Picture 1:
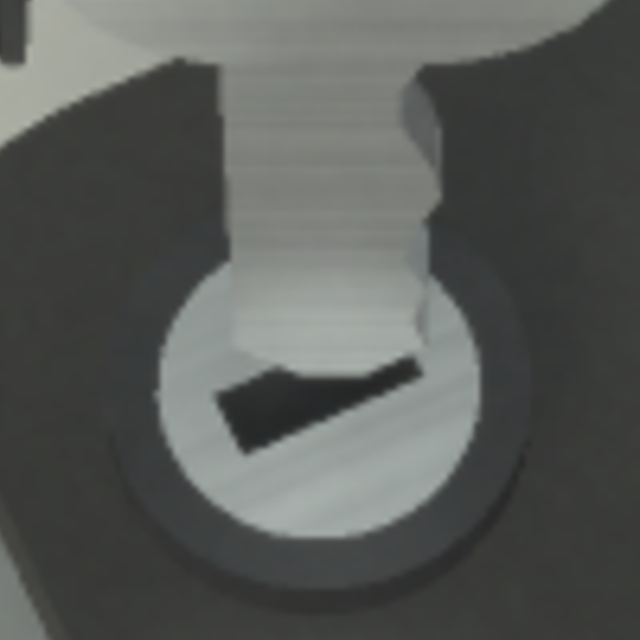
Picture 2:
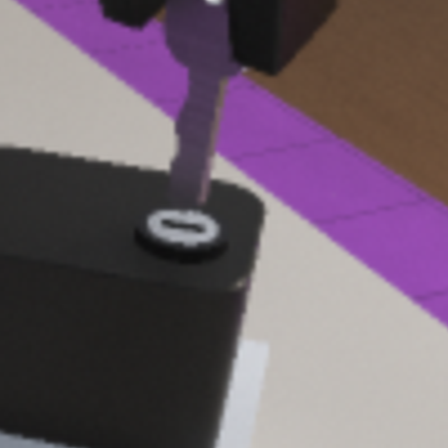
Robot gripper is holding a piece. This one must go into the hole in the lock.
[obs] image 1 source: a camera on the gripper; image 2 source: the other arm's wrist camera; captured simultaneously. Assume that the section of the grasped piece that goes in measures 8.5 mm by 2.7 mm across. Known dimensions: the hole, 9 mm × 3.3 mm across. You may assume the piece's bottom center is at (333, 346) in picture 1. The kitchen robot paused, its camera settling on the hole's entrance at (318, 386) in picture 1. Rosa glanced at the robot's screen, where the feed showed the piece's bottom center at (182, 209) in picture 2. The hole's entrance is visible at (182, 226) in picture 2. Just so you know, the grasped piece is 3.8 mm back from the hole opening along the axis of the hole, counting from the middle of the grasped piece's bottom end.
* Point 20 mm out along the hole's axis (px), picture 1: (321, 192)
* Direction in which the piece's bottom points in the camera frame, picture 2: [-0.03, 0.81, 0.58]
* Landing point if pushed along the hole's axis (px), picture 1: (332, 379)
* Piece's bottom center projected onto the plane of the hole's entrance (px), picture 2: (179, 225)
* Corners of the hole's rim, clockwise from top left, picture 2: (162, 219), (205, 226), (203, 233), (159, 226)
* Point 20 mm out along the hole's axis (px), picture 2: (197, 137)
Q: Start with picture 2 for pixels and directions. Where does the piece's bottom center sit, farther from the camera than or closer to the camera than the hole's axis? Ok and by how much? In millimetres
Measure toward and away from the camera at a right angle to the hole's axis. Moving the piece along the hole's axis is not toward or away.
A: 0 mm
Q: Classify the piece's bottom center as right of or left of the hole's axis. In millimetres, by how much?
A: Left, 1 mm
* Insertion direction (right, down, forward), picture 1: [0.04, 0.19, 0.98]
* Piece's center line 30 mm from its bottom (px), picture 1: (335, 22)
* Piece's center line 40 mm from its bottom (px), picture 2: (214, 22)
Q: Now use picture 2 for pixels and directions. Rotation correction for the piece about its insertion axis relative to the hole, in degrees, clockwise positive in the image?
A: -25
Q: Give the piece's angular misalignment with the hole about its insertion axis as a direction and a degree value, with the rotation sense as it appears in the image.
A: clockwise 25 deg
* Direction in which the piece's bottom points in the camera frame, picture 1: [0.04, 0.19, 0.98]
